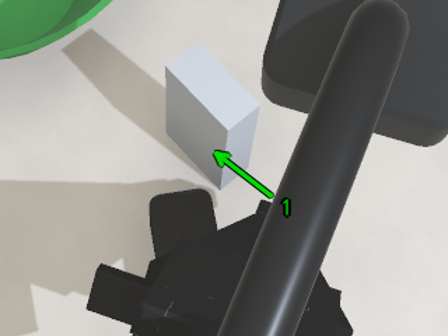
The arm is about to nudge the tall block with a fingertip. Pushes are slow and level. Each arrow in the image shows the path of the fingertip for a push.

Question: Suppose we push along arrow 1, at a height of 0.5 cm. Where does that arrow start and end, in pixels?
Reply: From (271, 195) to (216, 153)

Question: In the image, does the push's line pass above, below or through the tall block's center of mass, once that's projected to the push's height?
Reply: Through it

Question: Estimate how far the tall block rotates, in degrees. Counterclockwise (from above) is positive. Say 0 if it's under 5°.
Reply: 0
